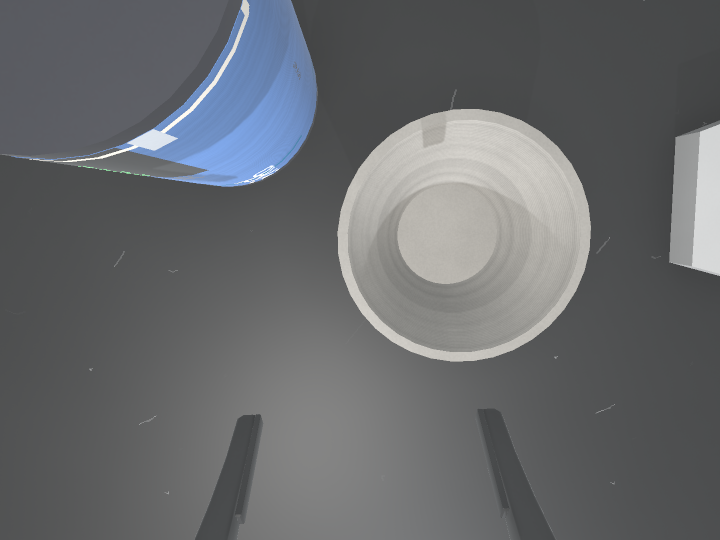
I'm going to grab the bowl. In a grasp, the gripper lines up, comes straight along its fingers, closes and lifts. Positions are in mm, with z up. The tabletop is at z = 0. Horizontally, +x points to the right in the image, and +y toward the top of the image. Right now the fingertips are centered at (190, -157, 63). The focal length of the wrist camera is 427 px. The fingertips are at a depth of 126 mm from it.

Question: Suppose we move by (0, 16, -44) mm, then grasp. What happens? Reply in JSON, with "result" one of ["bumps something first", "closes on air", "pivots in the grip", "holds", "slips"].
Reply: {"result": "bumps something first"}
